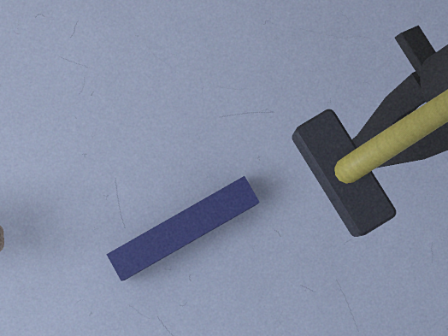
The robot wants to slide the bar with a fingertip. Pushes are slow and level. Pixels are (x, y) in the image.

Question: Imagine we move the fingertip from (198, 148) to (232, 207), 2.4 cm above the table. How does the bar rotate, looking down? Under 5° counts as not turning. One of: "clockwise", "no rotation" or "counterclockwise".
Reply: clockwise
